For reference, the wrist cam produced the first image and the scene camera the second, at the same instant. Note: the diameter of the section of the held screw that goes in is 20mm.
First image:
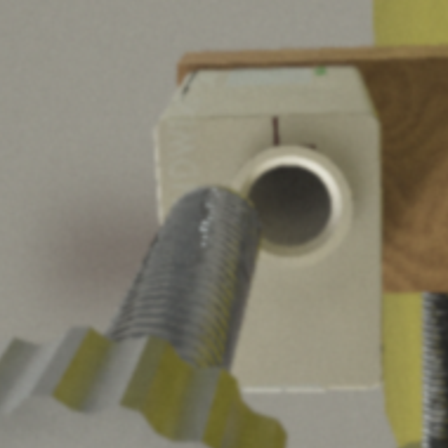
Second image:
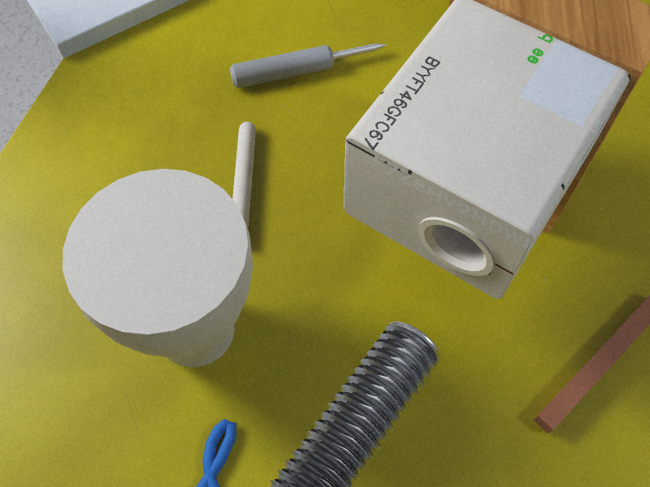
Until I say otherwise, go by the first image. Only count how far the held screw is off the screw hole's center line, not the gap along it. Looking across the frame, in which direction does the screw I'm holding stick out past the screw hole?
To the left.

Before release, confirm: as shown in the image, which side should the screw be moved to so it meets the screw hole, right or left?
Right

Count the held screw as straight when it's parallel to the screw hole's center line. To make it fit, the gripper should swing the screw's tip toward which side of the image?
Left

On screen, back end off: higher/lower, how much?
Lower, 3°

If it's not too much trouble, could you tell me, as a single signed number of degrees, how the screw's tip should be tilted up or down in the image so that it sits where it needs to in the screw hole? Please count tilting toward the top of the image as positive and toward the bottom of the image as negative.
-3°

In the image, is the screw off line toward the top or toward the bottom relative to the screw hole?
Toward the top

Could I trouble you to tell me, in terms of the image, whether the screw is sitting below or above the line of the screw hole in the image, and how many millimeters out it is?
Above, 7 mm

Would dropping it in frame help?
Yes
